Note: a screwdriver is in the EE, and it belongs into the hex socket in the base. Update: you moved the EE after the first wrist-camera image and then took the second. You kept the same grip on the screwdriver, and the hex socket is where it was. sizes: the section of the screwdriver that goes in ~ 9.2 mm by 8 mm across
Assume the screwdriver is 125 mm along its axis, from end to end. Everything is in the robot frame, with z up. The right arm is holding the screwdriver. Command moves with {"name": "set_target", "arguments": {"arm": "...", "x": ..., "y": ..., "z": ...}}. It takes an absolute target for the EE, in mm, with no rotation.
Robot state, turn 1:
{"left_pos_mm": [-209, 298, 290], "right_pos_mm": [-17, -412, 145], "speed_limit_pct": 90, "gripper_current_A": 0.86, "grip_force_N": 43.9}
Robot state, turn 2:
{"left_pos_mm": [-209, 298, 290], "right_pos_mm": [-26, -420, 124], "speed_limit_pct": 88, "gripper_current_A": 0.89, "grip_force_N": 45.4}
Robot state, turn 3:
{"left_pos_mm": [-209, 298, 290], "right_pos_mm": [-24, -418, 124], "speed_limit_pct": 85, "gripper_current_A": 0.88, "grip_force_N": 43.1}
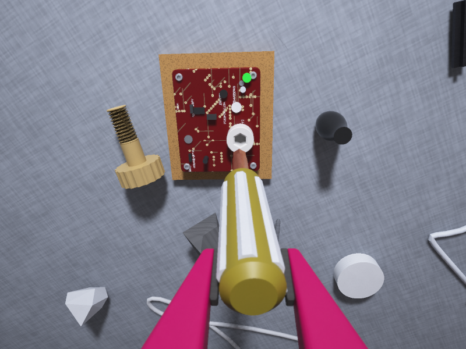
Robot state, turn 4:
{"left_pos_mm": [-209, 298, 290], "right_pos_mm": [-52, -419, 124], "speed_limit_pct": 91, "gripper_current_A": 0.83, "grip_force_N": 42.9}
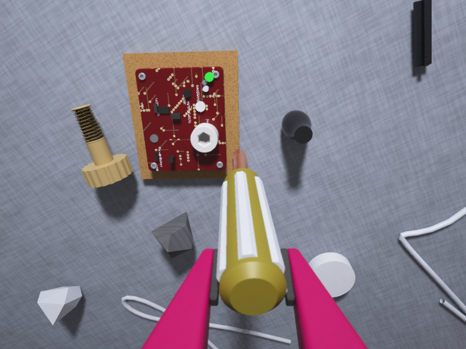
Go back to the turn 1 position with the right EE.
{"name": "set_target", "arguments": {"arm": "right", "x": -17, "y": -412, "z": 145}}

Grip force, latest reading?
42.9 N

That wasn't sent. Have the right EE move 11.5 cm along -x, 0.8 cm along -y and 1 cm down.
{"name": "set_target", "arguments": {"arm": "right", "x": -167, "y": -427, "z": 114}}
